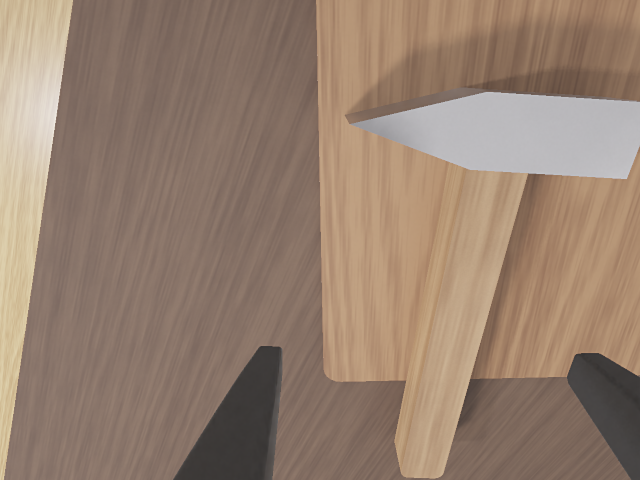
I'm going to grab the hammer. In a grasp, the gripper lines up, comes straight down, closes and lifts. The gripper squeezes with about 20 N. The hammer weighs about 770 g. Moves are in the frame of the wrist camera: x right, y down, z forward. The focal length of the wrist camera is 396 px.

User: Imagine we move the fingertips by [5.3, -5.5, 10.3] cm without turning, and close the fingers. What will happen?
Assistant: It's held firmly, and lifts cleanly.

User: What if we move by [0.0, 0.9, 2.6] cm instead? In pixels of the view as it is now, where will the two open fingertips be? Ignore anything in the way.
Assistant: [289, 363] and [513, 367]

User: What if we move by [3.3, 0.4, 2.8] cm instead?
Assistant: [404, 345] and [622, 349]
